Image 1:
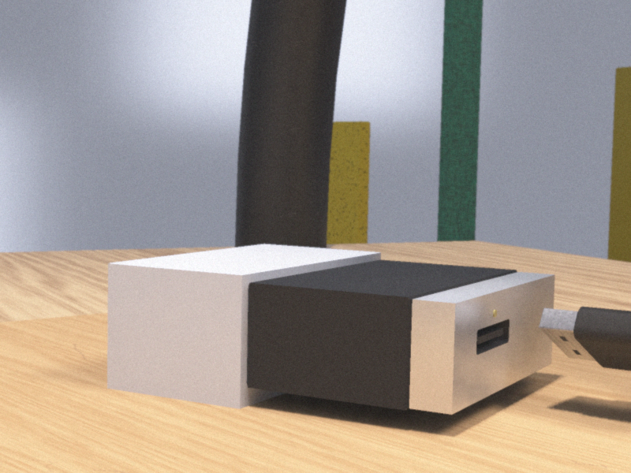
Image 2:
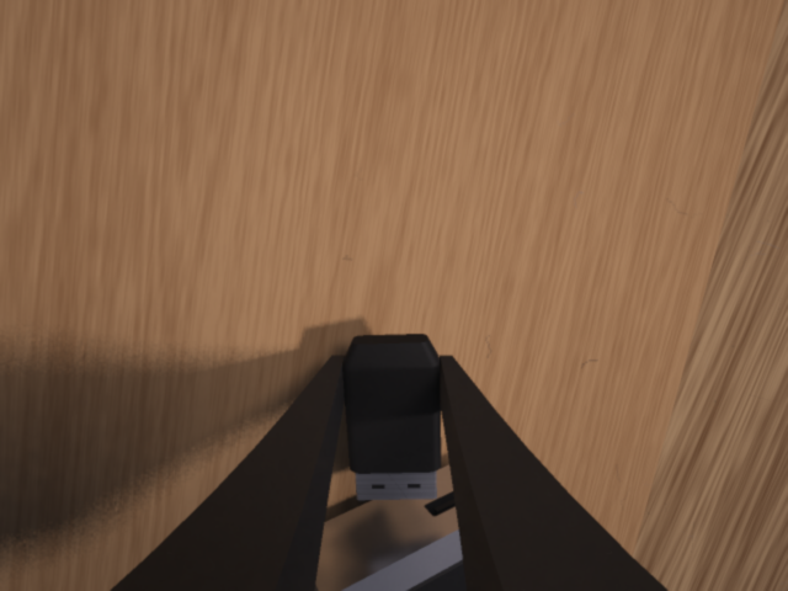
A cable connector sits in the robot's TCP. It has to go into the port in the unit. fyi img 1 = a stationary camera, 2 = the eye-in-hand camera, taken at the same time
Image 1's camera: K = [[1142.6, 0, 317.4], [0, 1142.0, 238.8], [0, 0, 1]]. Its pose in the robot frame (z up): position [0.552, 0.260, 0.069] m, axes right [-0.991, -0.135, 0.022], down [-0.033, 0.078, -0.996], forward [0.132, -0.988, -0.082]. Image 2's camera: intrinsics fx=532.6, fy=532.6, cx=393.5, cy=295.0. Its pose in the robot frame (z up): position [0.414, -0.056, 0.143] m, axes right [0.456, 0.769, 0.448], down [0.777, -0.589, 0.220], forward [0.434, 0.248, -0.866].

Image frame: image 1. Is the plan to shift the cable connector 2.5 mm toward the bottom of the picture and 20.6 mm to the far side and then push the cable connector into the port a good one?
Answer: No. That move goes the wrong way. Tilt the cable connector's back end 7 degrees to the far side, pivoting on its tip. Turn it 28 degrees counterclockwise, as seen from its back end. Shift the cable connector 2.5 mm toward the bottom of the picture and 20.6 mm to the near side. Then guide it straight in.

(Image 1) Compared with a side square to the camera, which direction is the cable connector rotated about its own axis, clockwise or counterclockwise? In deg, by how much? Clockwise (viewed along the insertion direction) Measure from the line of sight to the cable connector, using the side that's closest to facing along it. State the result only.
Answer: 19 degrees clockwise

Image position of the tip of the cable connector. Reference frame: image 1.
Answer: (556, 333)

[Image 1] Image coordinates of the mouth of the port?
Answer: (493, 336)

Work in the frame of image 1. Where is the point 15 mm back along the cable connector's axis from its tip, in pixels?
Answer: (609, 339)

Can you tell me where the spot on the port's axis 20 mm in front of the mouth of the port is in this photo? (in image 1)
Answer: (569, 344)

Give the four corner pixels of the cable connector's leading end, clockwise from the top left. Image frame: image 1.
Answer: (543, 307), (573, 338), (568, 358), (538, 327)

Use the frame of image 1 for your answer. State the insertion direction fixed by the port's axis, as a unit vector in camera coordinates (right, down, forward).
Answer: [-0.87, -0.06, 0.48]

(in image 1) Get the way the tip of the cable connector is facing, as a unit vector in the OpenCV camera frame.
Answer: [-0.81, -0.06, 0.58]

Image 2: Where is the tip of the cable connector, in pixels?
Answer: (396, 493)

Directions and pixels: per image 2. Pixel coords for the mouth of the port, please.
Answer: (460, 495)

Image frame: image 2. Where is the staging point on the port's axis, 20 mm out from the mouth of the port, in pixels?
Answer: (453, 441)

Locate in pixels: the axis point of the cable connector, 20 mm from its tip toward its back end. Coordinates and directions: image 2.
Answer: (394, 433)

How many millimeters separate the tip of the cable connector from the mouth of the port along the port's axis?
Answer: 10.3 mm

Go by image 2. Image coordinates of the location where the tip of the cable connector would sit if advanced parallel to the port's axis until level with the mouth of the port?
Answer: (401, 521)

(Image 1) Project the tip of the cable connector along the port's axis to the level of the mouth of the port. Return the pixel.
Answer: (519, 329)

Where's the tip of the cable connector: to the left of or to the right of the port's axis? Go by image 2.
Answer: Left

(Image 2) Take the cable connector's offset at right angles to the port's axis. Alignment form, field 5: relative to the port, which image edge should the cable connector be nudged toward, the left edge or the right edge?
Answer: Right edge
